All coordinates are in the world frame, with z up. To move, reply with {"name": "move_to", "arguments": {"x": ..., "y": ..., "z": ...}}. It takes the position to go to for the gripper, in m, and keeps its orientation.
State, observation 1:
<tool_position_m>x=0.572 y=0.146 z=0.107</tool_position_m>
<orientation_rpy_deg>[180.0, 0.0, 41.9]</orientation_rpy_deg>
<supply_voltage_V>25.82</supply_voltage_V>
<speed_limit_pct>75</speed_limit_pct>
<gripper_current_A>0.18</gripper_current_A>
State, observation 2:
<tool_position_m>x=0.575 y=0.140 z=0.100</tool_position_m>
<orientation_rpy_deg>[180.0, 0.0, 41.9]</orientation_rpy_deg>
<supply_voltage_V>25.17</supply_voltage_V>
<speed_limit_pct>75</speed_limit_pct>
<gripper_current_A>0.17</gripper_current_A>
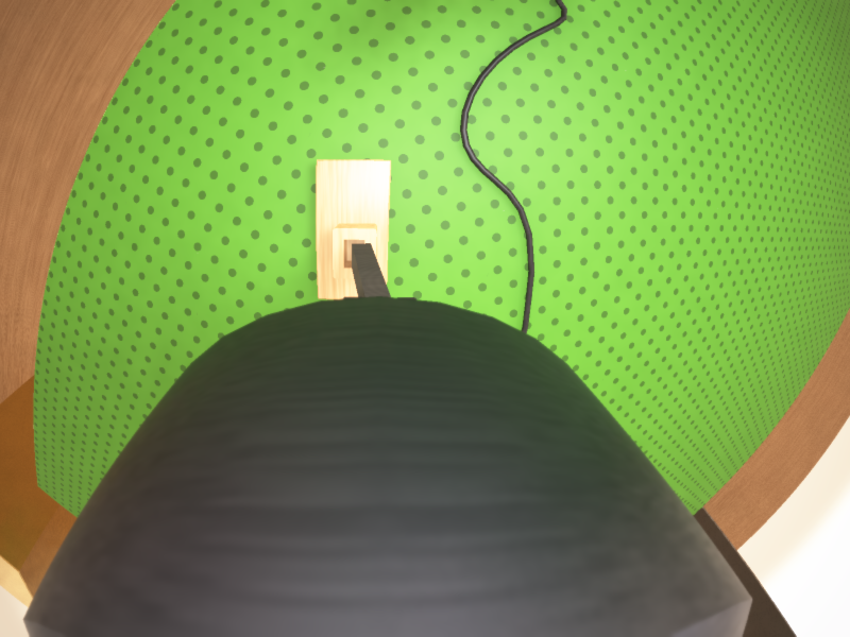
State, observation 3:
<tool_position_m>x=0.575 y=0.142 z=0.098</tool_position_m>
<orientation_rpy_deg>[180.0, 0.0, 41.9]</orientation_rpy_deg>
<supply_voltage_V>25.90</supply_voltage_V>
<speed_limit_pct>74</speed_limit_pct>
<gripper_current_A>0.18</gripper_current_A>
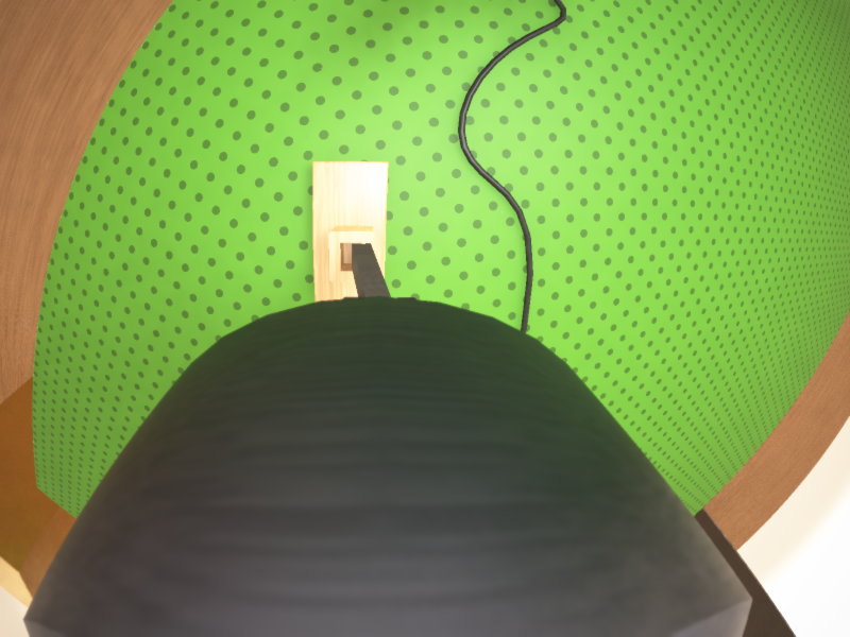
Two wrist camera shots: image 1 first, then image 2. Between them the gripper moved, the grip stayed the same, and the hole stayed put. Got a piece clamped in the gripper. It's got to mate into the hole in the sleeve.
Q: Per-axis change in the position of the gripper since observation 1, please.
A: x=0.003 y=-0.004 z=-0.009
